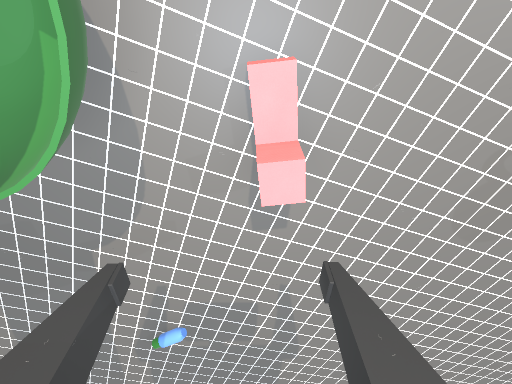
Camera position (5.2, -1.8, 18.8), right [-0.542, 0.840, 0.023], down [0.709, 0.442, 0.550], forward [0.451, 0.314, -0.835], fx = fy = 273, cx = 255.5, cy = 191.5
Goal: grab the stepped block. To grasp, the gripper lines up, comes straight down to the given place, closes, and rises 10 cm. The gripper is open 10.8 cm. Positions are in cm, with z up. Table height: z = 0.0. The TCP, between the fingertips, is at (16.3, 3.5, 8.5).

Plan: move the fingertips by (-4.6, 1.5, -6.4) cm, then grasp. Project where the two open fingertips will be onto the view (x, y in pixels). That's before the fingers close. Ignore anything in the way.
(204, 169) and (359, 169)

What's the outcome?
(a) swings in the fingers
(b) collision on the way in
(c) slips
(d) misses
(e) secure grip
e

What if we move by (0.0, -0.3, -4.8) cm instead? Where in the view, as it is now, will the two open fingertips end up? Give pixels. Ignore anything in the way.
(148, 216) and (302, 216)

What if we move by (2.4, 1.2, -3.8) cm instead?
(151, 255) and (300, 254)

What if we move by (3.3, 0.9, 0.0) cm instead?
(123, 308) and (296, 306)

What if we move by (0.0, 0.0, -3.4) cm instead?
(146, 231) and (309, 230)
